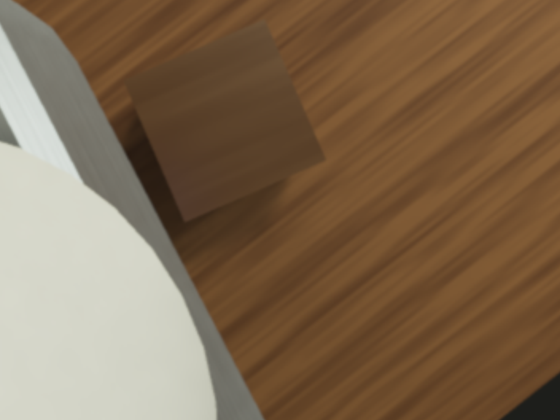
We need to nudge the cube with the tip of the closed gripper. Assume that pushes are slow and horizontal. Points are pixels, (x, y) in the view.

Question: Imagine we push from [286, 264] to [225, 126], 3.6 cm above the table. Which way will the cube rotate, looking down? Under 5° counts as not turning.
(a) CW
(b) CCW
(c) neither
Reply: c
